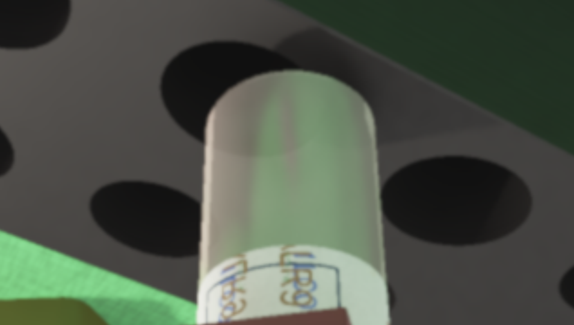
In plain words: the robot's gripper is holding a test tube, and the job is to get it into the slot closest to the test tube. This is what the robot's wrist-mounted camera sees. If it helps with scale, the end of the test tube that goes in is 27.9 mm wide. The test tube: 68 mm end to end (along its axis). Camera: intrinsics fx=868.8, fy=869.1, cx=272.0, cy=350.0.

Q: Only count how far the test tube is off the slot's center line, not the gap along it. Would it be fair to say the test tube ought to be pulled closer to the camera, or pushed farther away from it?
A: pushed
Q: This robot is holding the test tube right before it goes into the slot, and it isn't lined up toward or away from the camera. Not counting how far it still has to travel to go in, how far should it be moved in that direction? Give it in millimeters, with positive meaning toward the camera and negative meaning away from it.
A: -3.1 mm
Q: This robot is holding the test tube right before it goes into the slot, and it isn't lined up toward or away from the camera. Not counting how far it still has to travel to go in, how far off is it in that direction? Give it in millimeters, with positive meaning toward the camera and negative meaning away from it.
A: +3.1 mm
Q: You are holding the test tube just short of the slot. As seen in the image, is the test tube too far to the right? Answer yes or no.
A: Yes
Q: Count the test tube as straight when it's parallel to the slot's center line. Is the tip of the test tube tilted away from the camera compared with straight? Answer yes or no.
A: yes
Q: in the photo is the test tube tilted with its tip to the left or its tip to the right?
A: left
